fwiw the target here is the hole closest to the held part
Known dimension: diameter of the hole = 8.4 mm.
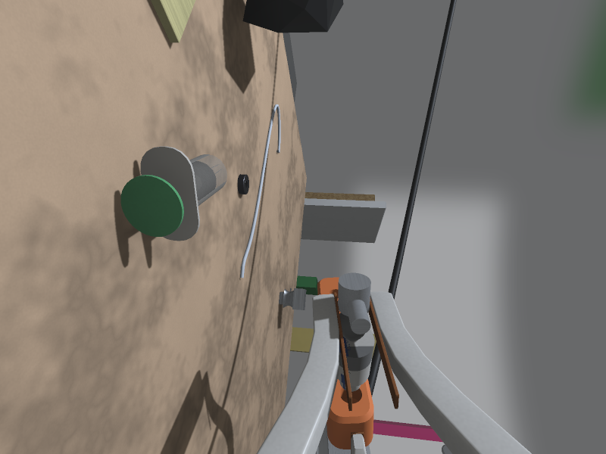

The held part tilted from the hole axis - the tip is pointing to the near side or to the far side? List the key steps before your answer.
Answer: If it were straight, the held part would be seen about 40° from end-on
It's seen about 43° from end-on
Its tail end leans 43 - 40 = 3° to the far side, so its tip points to the near side
Answer: Near side

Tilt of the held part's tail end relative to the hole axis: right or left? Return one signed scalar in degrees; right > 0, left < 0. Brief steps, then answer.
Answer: Tip at (350, 383)
30 mm back along its center line: (353, 313)
If it were straight, that would be at (349, 316)
The difference has a component of 3.4 px right
At about 3.17 px/mm, that's 3.4 / 3.17 = 1.1 mm
Its tail end leans asin(1.1 / 30) = 2° that way, so its tip points left
Answer: 2

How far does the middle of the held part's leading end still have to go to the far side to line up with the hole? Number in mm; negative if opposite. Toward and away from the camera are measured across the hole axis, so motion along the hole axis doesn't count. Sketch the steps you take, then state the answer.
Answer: Tip at (350, 383), hole at (350, 393)
Gap along the axis ≈ 10.6 mm
Pushed straight in, it lands at (350, 403)
Its miss has a component of 10.0 px to the near side
Scale that way ≈ 2.36 px/mm
Offset = 10.0 / 2.36 = 4.2 mm
Answer: 4.2

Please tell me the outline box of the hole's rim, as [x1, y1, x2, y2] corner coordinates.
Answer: [339, 384, 362, 403]

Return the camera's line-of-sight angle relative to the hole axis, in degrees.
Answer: 39°

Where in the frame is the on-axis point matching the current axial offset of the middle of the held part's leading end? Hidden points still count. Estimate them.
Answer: (350, 373)
